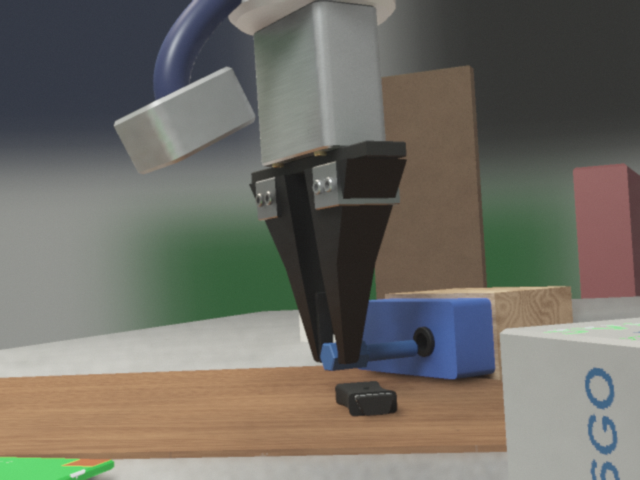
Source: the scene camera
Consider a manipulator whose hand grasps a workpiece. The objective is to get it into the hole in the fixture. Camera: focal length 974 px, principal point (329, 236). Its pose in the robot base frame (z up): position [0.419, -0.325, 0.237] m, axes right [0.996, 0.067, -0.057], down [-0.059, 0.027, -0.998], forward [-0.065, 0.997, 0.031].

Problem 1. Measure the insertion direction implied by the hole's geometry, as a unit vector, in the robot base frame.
[0.80, 0.59, 0.00]
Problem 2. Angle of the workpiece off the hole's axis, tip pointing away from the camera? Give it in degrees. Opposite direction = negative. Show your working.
Tip at (414, 348)
30 mm back along its center line: (354, 354)
If it were straight, that would be at (357, 354)
The difference has a component of 3.3 px further from the camera
At about 1.33 px/mm, that's 3.3 / 1.33 = 2.5 mm
Its back end leans asin(2.5 / 30) = 5° that way, so its tip points nearer to the camera
=> -5
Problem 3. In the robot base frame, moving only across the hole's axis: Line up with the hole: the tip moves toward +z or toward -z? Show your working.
Move toward the bottom of the picture ≈ -2.3 mm, along [0.06, -0.09, -0.99]
Move further from the camera ≈ -2.6 mm, along [-0.59, 0.80, -0.11]
z: -2.3 × -0.99 + -2.6 × -0.11 = 2.6 mm
=> +z
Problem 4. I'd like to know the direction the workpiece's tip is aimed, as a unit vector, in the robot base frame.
[0.85, 0.53, 0.00]
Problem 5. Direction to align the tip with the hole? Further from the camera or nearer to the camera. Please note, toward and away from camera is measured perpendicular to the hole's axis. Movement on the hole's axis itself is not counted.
nearer
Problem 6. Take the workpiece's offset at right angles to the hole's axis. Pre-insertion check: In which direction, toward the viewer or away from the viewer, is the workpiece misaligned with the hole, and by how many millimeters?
Away from the viewer, 2.6 mm
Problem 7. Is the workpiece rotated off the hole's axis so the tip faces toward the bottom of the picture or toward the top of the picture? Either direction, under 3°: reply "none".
none
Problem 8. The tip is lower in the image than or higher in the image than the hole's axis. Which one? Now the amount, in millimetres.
2.3 mm lower
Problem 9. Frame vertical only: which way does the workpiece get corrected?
Toward the top
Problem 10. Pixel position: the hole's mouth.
(421, 342)
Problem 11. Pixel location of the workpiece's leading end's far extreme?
(411, 348)
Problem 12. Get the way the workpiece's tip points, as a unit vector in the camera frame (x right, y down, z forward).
[0.88, -0.04, 0.47]
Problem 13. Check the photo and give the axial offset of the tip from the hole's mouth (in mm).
2.0
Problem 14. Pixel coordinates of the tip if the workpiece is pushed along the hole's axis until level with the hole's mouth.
(418, 347)
